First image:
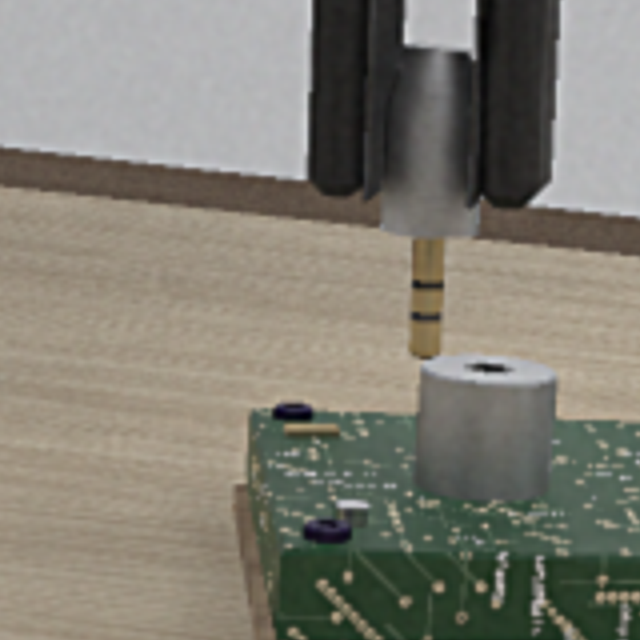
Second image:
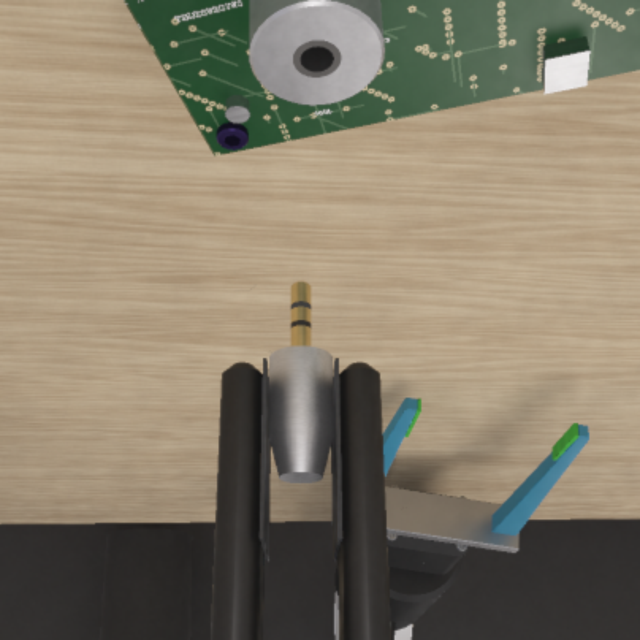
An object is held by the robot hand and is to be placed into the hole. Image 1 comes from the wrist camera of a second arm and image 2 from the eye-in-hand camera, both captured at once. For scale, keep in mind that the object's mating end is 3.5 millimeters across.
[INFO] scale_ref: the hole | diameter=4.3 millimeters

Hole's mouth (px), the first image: [489, 368]
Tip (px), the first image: [424, 357]
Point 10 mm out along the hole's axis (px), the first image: [495, 290]
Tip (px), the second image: [300, 284]
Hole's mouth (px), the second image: [317, 59]
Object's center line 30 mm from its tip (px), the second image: [300, 452]
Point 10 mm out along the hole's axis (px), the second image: [319, 122]
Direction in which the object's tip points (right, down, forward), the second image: [0.00, -0.92, 0.38]
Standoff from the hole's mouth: 9.3 mm
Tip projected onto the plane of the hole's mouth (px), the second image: [299, 238]
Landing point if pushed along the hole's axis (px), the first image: [419, 439]
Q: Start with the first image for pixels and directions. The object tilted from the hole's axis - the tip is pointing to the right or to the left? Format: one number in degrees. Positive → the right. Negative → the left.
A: +1
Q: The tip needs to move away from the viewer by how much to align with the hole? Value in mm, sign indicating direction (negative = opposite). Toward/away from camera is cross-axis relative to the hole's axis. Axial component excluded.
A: +40.5
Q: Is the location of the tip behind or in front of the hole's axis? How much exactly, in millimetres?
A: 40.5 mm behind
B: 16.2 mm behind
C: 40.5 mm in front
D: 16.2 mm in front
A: C
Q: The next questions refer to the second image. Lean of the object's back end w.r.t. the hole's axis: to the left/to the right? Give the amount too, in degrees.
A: Left, 1°
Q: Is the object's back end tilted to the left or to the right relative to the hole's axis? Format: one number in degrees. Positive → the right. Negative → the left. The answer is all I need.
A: -1
